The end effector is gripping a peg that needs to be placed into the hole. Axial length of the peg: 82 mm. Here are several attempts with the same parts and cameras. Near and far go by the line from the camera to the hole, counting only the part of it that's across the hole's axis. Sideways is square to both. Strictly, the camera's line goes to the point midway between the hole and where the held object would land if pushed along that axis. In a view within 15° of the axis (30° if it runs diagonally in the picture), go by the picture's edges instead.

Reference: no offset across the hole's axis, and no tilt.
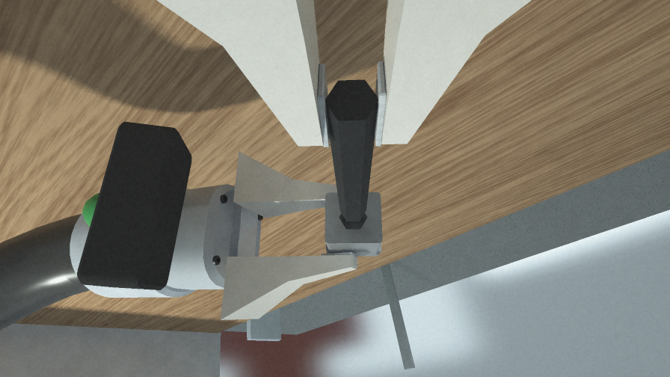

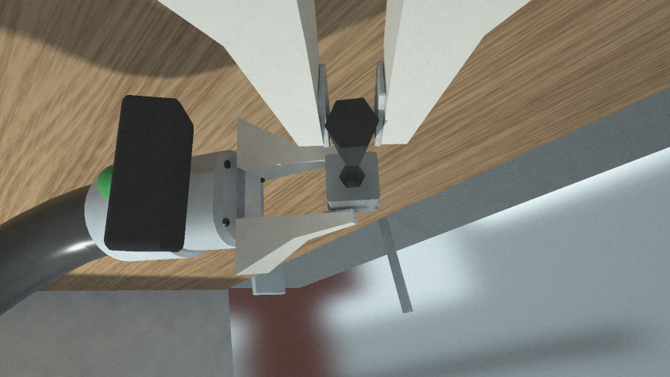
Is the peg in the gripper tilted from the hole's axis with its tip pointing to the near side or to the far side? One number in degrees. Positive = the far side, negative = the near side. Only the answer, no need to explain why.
14

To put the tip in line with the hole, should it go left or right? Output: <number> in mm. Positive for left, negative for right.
0

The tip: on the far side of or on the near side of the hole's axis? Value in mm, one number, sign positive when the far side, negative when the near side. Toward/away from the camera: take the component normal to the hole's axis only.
5

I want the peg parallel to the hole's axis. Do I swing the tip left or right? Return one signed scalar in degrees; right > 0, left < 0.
0

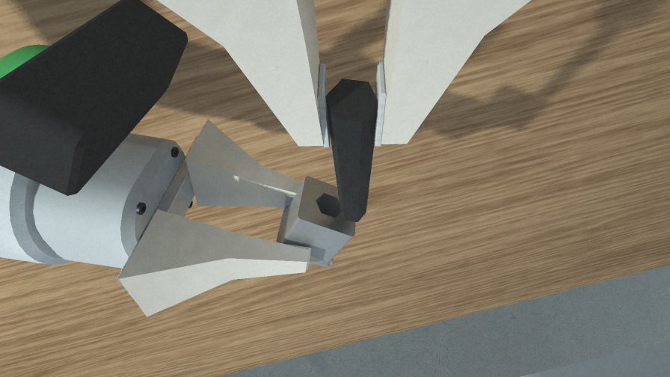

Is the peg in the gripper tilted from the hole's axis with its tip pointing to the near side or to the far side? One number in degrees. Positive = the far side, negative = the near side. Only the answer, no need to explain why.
32

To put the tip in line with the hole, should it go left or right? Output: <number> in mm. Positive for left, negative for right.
10

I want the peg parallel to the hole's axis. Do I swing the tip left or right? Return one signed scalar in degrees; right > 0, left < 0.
-12

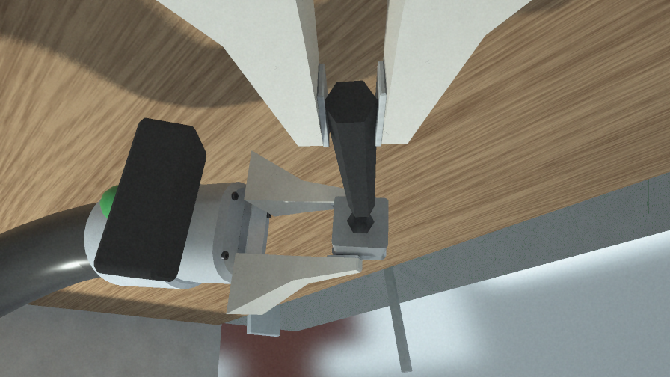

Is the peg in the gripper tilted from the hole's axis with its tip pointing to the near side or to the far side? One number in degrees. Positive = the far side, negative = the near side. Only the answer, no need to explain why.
2

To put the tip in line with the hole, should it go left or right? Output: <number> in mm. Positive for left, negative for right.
0

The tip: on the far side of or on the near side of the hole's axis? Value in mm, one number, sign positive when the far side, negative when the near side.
3

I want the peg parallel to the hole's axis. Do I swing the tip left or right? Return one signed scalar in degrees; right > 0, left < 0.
-3

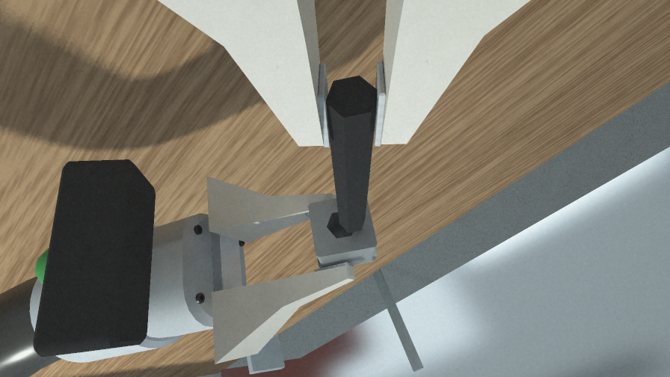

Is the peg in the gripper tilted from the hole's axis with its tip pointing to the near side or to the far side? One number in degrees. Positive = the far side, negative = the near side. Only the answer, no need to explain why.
-2

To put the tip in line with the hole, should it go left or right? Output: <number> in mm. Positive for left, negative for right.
5

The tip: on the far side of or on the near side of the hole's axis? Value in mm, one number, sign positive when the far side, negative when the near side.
1

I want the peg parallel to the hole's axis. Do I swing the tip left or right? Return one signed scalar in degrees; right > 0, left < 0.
0

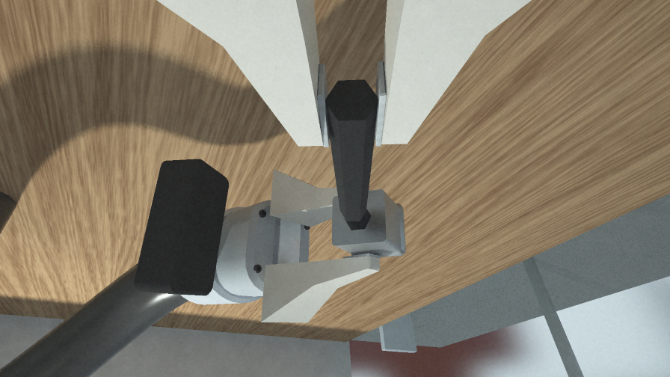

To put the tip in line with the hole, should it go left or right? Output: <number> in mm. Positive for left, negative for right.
2

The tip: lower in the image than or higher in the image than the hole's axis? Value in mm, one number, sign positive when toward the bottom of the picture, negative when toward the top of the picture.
0

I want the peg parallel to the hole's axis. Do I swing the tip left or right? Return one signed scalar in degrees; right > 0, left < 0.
22

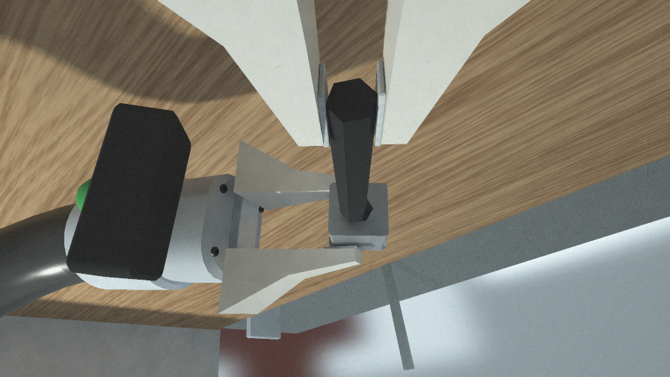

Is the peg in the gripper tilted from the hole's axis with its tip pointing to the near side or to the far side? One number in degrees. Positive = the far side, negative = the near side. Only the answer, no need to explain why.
0

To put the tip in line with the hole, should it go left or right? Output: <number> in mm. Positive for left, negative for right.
-2

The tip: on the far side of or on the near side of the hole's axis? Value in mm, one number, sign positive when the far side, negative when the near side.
-2

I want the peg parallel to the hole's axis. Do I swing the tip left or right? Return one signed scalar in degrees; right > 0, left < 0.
0
